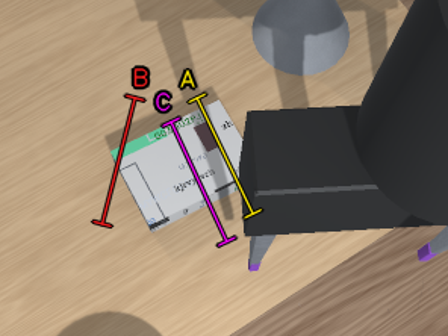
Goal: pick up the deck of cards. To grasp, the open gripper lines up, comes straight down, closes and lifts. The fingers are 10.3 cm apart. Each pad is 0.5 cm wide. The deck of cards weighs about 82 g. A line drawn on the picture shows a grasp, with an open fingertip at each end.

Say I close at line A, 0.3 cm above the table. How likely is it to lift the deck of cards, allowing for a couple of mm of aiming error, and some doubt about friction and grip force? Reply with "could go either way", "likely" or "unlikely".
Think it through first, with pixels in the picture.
Open fingertips: (197, 98) and (252, 213)
Way in: clear.
The fingers overlap it by 1.5 cm from their tips.
Width at the pads: 6.3 cm
Once gripped, the pads press on it head-on.
Weight: about 82 g
Center of mass: (185, 165), 3.1 cm horizontally from the middle of where it's gripped
The pads can hold that.
Answer: likely
